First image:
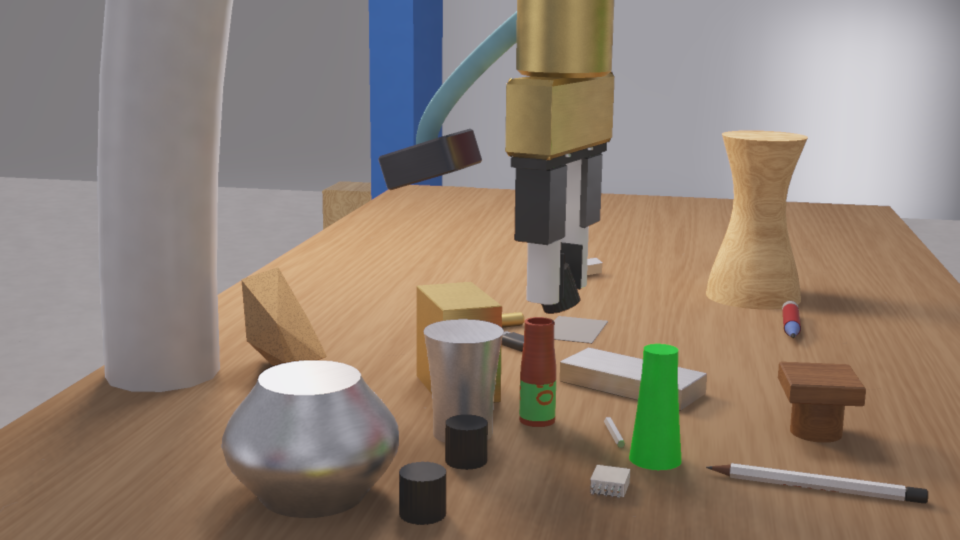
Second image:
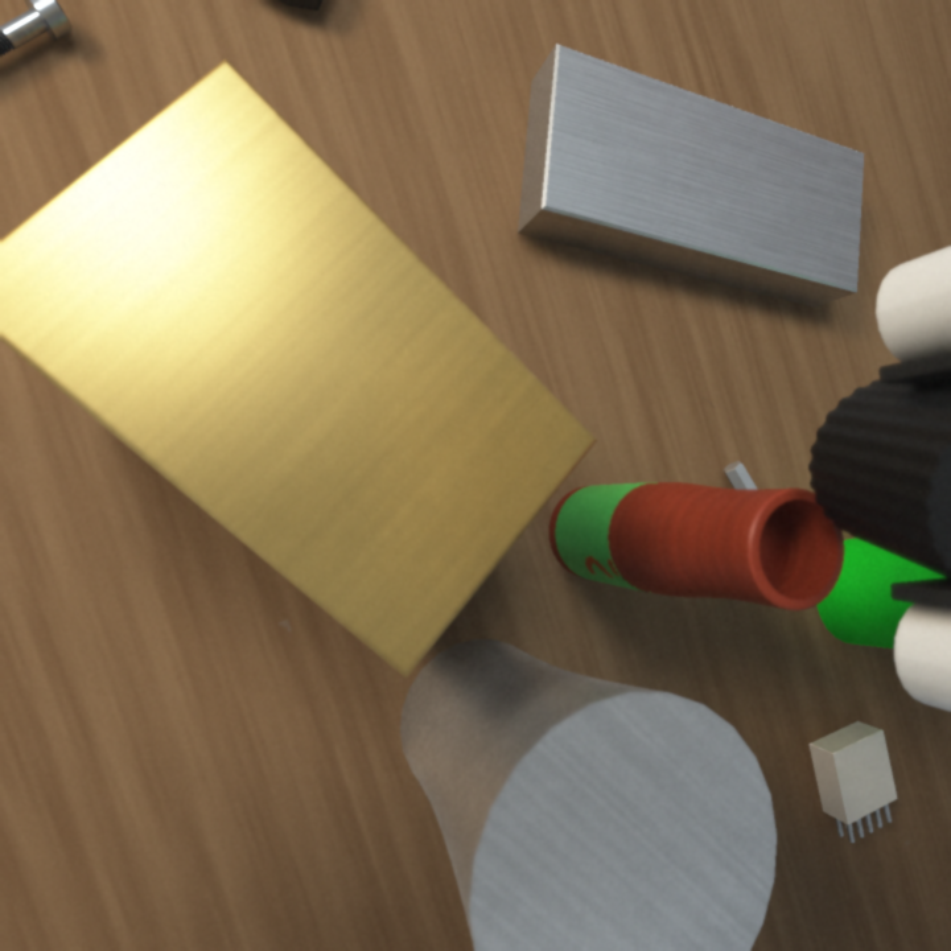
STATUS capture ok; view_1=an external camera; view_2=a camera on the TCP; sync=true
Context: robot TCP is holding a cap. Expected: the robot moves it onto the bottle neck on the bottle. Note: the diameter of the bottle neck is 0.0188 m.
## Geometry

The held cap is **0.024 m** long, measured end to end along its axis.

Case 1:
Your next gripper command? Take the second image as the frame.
Swing the cap's tail end 12.6° toward the top of the picture and 16.3° away from the viewer, pivoting on its leading end. Shift the cap 13 mm toward the bottom of the picture and 9 mm toward the viewer. Then push it straight on.
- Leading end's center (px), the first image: [562, 305]
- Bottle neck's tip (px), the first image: [539, 321]
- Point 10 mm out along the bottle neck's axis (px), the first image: [540, 305]
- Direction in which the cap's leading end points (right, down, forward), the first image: [0.34, 0.90, 0.28]
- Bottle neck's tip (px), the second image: [799, 549]
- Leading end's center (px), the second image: [890, 460]
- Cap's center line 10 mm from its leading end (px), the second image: [940, 472]
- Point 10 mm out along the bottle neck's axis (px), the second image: [856, 554]
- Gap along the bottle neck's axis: 8 mm
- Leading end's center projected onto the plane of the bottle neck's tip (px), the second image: [841, 464]
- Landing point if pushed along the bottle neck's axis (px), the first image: [561, 318]
